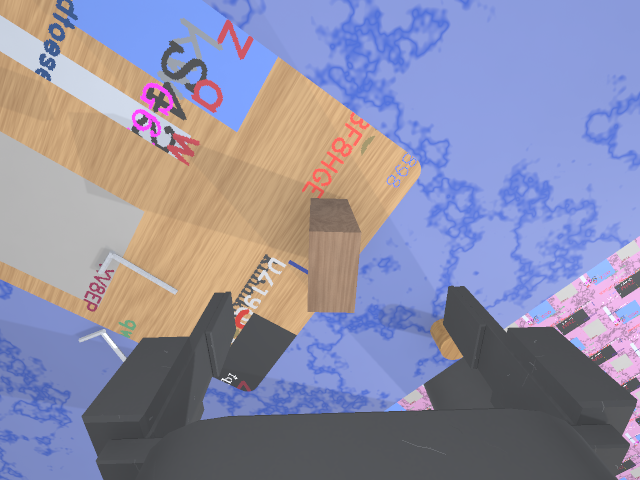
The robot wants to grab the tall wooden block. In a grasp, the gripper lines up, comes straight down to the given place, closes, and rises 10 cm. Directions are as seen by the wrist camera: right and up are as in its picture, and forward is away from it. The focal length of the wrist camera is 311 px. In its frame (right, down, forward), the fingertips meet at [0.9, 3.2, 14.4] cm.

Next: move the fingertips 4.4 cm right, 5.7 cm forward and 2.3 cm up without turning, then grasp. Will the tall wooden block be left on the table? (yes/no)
yes
